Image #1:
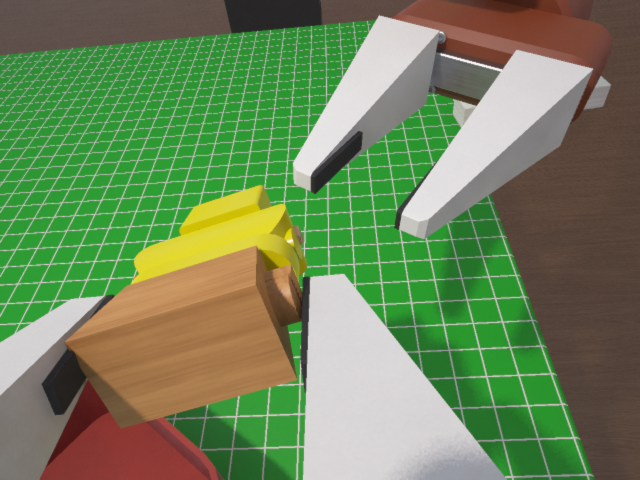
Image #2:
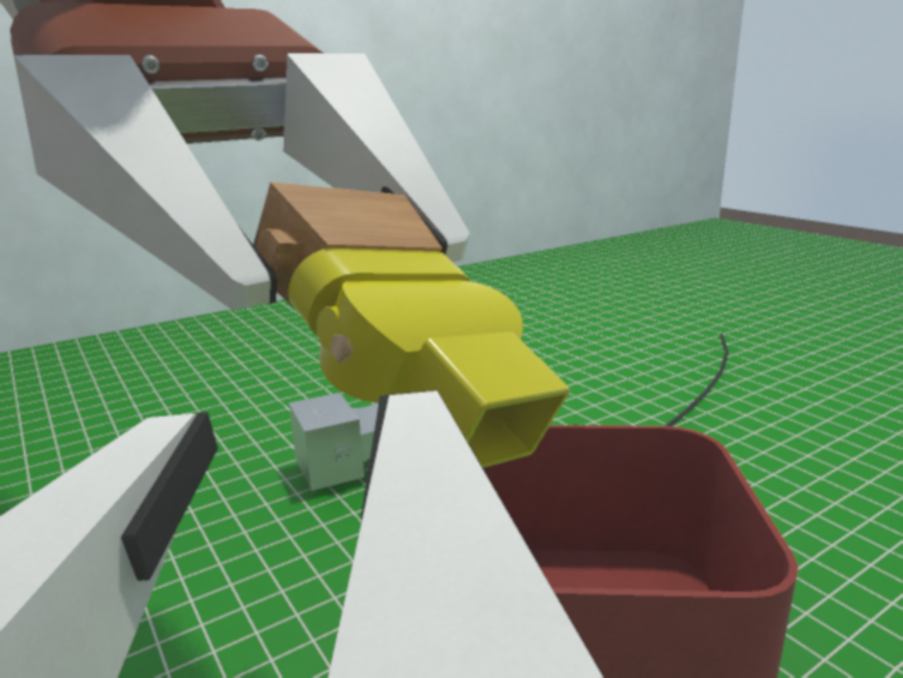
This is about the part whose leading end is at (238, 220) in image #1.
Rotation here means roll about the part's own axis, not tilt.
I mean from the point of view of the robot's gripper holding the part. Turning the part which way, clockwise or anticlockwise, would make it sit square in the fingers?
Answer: clockwise

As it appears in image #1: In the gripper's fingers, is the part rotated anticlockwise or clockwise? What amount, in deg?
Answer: anticlockwise, 13 degrees

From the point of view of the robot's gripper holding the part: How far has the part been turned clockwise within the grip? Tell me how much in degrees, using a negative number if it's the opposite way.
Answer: -13

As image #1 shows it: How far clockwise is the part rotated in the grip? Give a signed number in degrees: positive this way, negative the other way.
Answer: -13
